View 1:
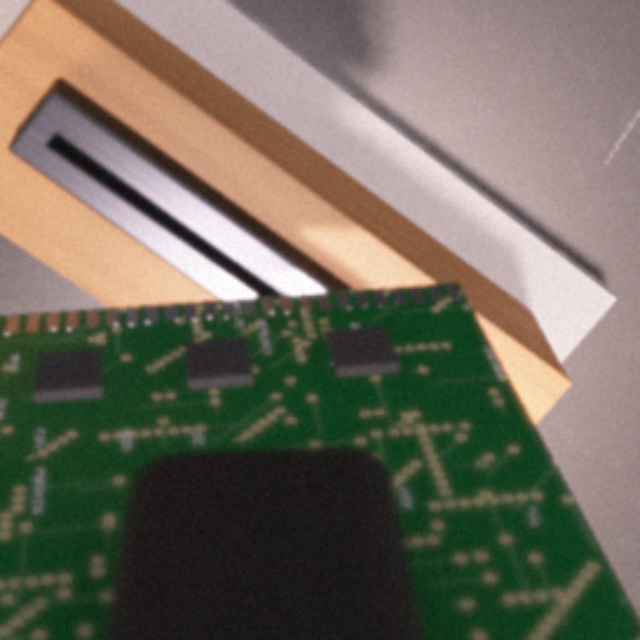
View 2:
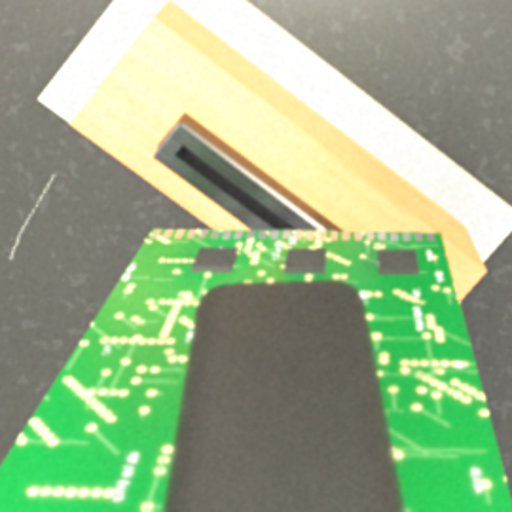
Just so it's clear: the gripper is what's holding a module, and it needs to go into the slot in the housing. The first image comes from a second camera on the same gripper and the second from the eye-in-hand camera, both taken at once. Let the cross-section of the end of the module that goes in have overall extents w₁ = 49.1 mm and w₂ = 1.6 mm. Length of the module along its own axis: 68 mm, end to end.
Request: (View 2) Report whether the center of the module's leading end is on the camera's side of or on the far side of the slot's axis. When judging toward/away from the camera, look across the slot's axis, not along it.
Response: camera's side
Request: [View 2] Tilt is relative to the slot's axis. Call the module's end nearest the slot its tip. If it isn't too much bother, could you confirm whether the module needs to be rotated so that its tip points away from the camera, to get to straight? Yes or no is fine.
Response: No
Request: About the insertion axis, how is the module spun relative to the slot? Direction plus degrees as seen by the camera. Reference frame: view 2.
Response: CCW 39°
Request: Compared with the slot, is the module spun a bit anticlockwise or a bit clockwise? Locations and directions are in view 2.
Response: anticlockwise
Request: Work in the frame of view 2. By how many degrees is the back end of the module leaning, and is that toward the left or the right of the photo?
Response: 4°, toward the left.
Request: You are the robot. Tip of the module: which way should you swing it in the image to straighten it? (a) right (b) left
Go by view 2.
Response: b
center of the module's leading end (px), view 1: (232, 304)
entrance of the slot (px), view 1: (238, 269)
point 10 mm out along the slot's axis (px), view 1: (240, 309)
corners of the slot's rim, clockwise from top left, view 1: (58, 127), (419, 384), (405, 400), (44, 145)
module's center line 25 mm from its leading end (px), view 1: (257, 442)
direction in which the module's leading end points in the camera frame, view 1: [-0.16, -0.27, 0.95]
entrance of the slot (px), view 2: (292, 233)
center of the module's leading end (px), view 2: (296, 234)
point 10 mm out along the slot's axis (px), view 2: (291, 261)
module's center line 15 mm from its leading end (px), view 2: (288, 273)
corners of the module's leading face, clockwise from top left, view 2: (155, 228), (438, 231), (438, 240), (156, 237)
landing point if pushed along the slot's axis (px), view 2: (296, 223)
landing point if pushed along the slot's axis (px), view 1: (231, 286)
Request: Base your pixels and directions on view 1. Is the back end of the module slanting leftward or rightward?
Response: It slants rightward.
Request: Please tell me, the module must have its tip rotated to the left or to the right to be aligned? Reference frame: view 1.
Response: To the right.
